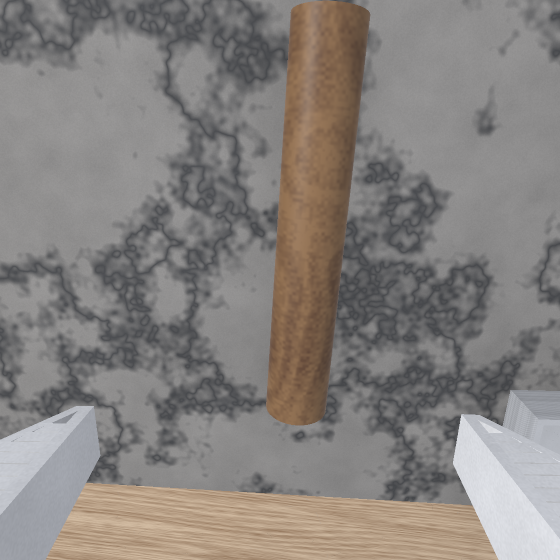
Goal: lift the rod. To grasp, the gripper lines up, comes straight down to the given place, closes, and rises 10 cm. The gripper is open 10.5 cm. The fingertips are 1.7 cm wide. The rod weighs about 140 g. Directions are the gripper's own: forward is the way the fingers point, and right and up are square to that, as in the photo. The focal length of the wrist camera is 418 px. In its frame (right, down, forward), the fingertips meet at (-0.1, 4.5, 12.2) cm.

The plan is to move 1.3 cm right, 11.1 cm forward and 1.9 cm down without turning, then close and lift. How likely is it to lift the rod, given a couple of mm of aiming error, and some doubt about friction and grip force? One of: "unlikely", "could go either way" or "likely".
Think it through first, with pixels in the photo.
Open fingertips: (209, 332) and (396, 336)
Their height above the table: 3.2 cm
Way in: clear.
The fingers overlap it by 0.5 cm from their tips.
They meet a corner or a slope.
That's too steep for friction to hold.
Answer: unlikely
